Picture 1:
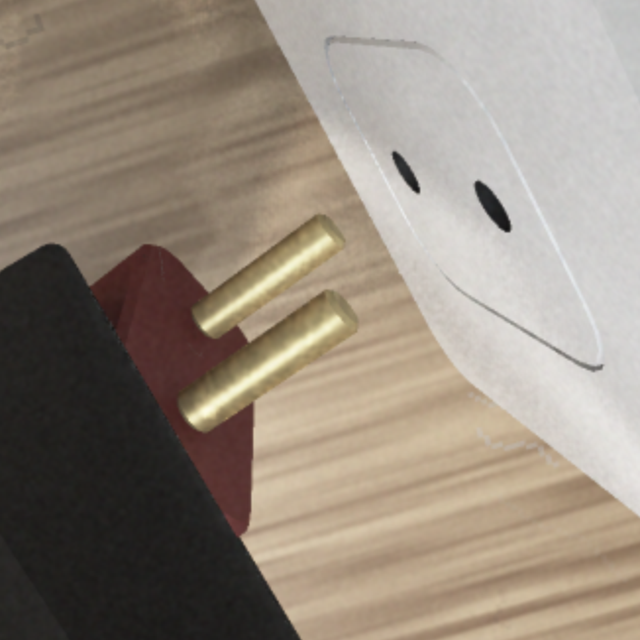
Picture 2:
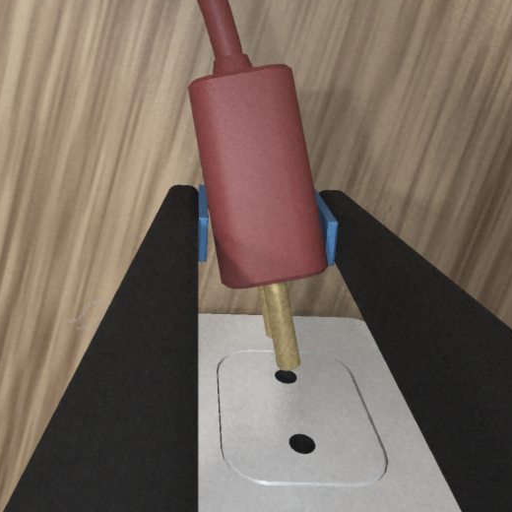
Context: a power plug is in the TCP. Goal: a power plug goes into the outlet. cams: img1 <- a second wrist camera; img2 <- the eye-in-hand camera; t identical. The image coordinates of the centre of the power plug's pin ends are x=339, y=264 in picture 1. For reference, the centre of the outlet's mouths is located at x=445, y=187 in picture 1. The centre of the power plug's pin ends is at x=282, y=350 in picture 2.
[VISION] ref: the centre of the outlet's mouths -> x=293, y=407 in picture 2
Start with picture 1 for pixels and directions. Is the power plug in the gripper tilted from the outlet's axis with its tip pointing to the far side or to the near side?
Near side
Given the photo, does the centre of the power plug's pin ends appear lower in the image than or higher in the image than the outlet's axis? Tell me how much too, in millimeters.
Lower, 1.3 mm
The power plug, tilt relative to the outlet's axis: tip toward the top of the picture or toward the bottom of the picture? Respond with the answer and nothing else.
Up
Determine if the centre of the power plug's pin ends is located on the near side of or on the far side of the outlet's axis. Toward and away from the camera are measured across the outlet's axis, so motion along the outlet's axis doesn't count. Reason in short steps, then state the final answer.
Picture 1: tip at x=339, y=264, outlet at x=445, y=187
Picture 2: tip at x=282, y=350, outlet at x=293, y=407
Let g be the gap along the axis, d the offset away from picture 1's camera, and s the offset downward in picture 1
s ≈ 1.3 mm
In picture 1 it looks 11.2 mm out along the axis: 0.97 g + 0.25 d = 11.2
In picture 2 it looks -3.1 mm across the axis (right is positive): -0.54 d - 0.84 s = -3.1
Solving: g = 10.6 mm, d = 3.7 mm
Answer: Far side
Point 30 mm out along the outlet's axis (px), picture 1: x=149, y=356
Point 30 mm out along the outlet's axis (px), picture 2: x=305, y=268
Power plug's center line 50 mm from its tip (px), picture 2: x=239, y=107
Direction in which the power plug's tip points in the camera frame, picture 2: [0.17, 0.98, -0.07]
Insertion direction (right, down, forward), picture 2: [-0.04, 0.98, 0.21]
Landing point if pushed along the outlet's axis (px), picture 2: x=278, y=396
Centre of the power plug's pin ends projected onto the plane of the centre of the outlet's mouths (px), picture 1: x=443, y=205
